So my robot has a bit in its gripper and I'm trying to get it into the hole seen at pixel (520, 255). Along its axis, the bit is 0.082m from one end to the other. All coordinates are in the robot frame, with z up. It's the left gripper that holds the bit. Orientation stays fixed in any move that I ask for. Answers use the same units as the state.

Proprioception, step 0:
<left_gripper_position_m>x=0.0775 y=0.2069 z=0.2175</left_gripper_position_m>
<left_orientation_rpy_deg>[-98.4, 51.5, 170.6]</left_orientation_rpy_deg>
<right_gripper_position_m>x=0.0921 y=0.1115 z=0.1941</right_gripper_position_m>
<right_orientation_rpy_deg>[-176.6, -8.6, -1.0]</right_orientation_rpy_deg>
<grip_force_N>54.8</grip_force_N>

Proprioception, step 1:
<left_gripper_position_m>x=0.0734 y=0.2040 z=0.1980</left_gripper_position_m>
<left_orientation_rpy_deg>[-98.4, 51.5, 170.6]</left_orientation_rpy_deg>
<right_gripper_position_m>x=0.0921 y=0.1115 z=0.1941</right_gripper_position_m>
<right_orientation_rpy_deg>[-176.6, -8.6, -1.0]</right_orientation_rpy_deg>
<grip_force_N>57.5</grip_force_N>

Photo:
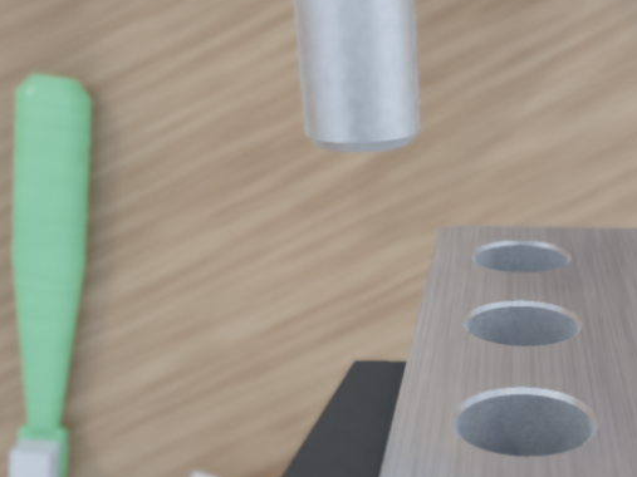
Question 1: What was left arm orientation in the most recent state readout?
[-98.4, 51.5, 170.6]
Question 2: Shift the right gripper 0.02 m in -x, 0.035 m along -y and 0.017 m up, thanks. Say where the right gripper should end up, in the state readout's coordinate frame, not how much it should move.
x=0.0721 y=0.0765 z=0.2111
